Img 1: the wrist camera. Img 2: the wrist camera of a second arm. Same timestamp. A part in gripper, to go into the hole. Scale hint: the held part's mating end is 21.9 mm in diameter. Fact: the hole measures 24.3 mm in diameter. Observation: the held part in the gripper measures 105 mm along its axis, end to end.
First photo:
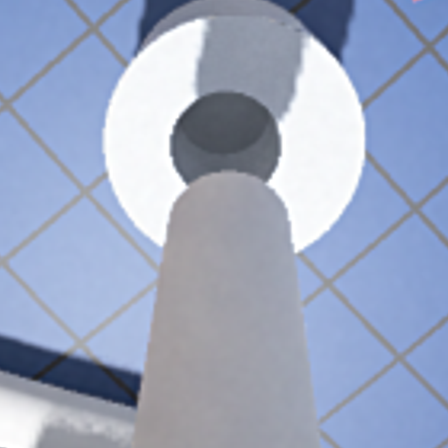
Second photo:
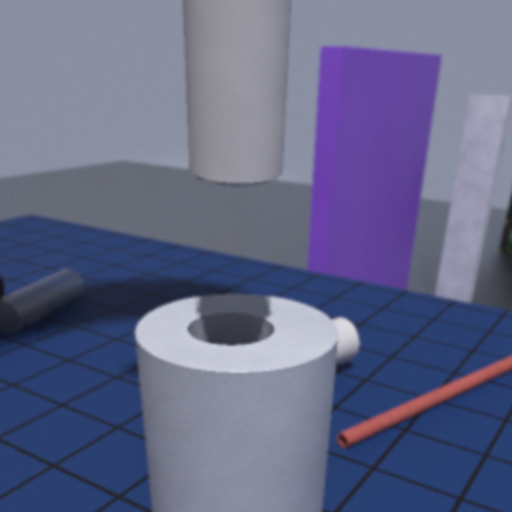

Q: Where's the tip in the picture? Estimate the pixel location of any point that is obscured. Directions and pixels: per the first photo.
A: (229, 226)
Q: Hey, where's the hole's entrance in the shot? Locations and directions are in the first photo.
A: (225, 146)
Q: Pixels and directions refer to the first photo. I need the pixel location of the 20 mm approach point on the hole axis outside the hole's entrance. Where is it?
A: (226, 167)
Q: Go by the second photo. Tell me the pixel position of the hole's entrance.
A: (231, 328)
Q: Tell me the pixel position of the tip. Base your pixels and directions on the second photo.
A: (236, 173)
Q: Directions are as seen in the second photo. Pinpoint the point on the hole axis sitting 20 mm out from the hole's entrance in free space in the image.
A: (230, 256)
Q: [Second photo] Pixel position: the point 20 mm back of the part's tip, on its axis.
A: (236, 76)
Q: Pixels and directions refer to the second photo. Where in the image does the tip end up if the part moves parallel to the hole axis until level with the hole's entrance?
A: (236, 336)
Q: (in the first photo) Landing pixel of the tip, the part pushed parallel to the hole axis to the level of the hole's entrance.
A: (226, 173)
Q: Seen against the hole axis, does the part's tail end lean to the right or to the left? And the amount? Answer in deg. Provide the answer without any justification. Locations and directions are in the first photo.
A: 1 degree left
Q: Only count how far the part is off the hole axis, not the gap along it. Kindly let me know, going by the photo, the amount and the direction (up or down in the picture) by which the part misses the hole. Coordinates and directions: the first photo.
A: Down, 6.0 mm
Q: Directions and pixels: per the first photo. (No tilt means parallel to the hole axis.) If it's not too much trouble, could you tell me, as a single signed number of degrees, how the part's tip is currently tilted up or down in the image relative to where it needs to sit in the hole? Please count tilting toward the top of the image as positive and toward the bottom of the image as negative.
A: +7°
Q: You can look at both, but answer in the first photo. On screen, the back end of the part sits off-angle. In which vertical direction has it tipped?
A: Down
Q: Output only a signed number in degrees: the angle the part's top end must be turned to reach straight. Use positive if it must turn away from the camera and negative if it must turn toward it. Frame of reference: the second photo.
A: 7
